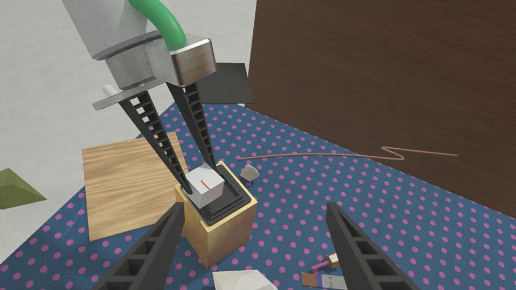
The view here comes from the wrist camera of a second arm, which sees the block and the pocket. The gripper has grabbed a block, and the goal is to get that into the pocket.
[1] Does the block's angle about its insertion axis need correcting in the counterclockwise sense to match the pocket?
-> No.
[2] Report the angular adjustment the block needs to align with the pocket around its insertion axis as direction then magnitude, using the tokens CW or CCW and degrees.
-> CW 6
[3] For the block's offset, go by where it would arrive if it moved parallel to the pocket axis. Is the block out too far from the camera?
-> No
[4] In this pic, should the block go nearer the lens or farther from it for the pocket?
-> Farther
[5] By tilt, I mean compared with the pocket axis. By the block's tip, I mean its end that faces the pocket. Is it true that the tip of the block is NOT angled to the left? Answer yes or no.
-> no
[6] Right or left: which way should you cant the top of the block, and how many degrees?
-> Left, 5 degrees
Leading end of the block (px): (202, 192)
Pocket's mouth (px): (217, 191)
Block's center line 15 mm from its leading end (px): (203, 182)
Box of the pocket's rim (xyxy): [195, 173, 239, 211]
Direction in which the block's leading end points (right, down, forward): [-0.19, 0.70, 0.69]
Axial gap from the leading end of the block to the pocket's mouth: 12.9 mm
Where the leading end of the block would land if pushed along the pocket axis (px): (202, 200)
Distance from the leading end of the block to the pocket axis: 17.6 mm
